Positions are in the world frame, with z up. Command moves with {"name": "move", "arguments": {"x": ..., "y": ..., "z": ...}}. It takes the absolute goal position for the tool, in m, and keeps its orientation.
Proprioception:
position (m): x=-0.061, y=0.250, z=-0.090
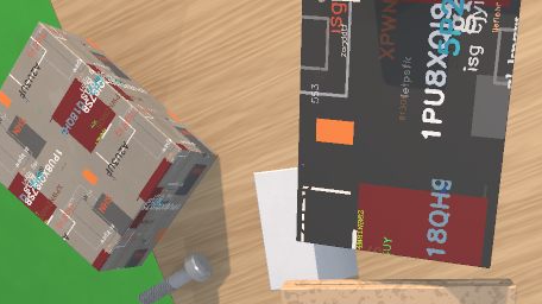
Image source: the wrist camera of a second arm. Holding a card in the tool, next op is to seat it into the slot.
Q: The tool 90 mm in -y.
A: {"name": "move", "arguments": {"x": -0.061, "y": 0.160, "z": -0.090}}
